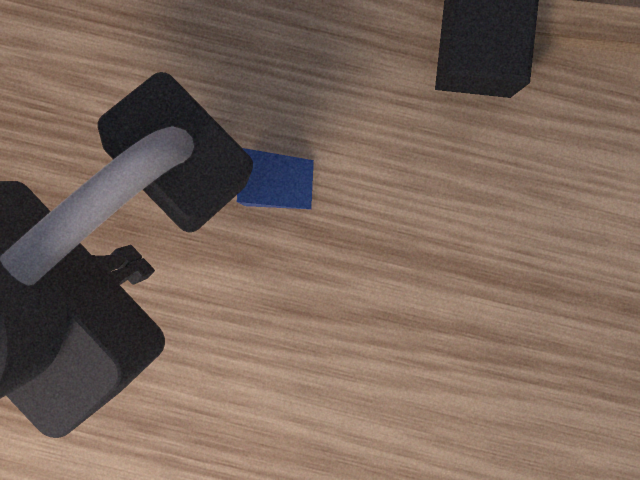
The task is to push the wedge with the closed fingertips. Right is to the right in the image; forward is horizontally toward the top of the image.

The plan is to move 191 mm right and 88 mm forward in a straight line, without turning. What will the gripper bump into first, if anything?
Nothing
